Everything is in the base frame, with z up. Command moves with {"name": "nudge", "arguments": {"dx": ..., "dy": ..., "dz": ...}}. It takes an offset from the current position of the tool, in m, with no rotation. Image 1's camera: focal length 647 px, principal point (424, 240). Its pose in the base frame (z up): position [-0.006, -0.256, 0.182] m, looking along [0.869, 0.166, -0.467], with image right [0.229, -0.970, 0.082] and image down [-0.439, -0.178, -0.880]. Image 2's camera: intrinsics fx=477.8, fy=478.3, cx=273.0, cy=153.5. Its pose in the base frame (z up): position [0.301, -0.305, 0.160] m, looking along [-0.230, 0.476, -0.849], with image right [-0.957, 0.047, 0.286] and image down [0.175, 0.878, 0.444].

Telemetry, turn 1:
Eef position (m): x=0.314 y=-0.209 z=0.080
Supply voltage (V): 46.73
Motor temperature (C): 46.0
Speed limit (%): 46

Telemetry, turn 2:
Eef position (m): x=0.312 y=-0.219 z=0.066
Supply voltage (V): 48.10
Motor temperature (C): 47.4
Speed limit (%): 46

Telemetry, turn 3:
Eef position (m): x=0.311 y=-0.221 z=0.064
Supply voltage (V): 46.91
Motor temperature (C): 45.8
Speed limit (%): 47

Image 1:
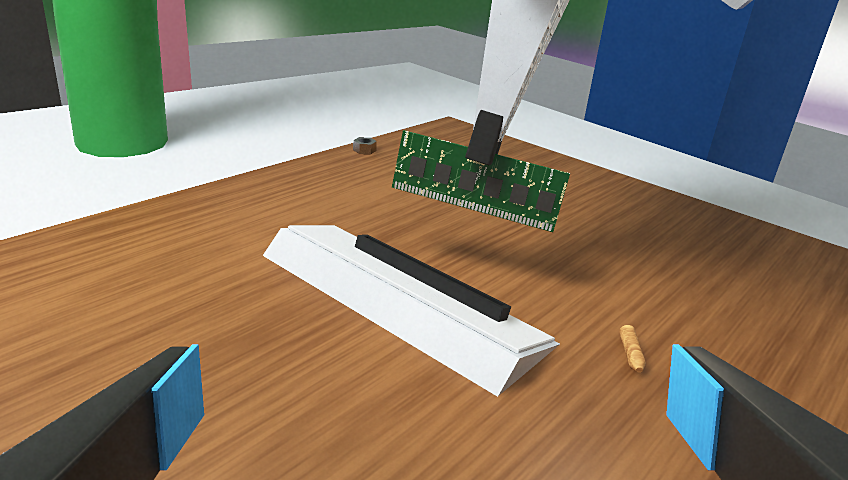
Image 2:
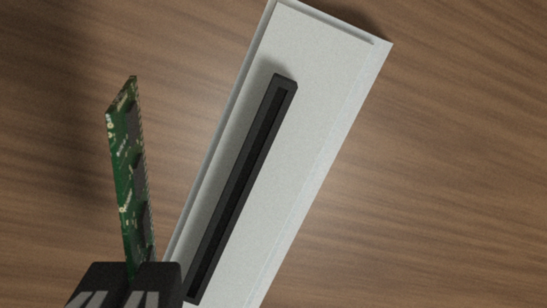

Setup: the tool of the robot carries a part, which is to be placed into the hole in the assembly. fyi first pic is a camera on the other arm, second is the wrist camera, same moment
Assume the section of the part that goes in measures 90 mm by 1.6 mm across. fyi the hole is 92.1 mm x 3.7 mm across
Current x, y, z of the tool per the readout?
x=0.311 y=-0.221 z=0.064
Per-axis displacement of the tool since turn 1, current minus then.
x=-0.003 y=-0.012 z=-0.016
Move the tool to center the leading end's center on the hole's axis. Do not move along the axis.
{"name": "nudge", "arguments": {"dx": -0.020, "dy": 0.009, "dz": 0.007}}
